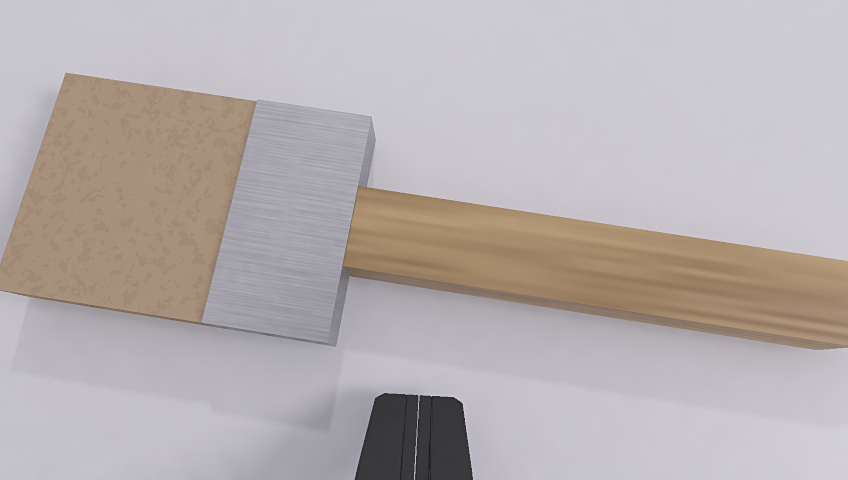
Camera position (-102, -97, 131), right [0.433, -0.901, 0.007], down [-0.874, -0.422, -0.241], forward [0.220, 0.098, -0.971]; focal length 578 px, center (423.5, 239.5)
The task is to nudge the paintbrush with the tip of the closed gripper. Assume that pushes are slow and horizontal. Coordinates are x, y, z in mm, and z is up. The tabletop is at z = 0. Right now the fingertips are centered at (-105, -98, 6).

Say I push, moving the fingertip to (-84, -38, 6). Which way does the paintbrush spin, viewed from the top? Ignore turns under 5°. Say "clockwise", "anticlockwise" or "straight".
clockwise
